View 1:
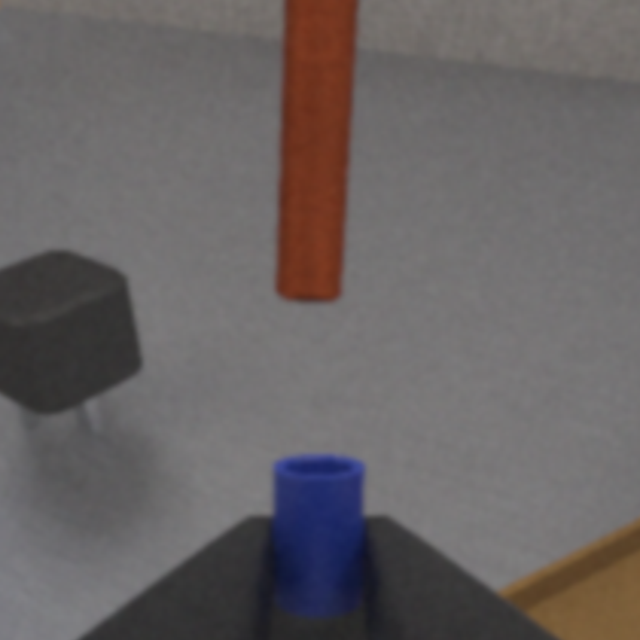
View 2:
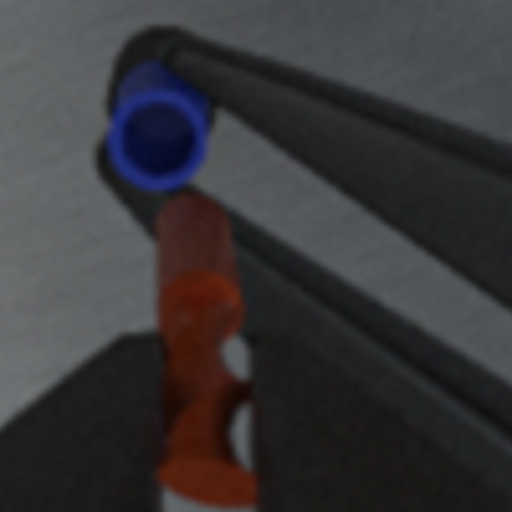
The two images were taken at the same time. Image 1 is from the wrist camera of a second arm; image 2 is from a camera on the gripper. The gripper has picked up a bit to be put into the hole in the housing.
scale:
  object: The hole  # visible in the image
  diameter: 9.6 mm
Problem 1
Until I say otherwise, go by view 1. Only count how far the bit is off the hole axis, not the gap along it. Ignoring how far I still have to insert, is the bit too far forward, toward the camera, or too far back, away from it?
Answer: It's too far forward.
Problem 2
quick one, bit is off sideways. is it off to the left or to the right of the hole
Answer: to the left
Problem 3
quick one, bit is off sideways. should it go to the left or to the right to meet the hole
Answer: to the right
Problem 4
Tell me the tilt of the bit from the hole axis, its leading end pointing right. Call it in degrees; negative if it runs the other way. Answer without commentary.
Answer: -3
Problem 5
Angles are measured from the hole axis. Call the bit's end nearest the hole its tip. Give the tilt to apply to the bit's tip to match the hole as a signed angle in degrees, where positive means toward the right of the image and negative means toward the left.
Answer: +3°
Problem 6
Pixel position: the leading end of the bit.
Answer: [308, 300]
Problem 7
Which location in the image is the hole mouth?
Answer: [318, 465]
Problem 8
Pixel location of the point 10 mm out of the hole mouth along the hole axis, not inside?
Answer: [318, 394]
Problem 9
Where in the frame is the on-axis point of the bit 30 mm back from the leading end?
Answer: [320, 27]
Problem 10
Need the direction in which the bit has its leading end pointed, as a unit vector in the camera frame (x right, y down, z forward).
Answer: [-0.05, 0.93, 0.37]
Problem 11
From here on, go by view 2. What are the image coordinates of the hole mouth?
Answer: [158, 140]
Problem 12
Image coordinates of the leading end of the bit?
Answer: [192, 226]
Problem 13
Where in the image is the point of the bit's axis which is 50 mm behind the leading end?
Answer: [203, 363]
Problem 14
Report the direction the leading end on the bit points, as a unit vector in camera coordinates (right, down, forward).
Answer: [-0.01, -0.40, 0.92]
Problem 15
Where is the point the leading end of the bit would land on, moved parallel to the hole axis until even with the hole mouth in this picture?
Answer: [193, 176]
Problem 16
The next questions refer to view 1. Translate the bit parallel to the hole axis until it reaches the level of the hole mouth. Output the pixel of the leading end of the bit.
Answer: [308, 478]
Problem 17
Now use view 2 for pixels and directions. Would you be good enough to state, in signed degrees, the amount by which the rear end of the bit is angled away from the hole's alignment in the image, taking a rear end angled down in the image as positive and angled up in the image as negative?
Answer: -2°
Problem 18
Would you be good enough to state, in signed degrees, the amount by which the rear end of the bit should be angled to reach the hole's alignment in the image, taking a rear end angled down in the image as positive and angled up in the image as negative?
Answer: +2°
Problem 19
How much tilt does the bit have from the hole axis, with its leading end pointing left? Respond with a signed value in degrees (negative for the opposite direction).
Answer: +1
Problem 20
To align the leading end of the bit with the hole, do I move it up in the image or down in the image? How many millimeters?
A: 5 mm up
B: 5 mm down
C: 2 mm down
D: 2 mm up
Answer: A
